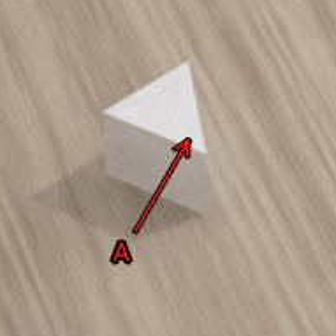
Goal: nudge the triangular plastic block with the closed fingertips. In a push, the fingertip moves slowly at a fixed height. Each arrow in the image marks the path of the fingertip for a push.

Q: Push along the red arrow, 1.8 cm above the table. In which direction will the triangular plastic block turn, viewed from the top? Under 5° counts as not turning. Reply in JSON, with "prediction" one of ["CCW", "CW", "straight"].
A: {"prediction": "CCW"}
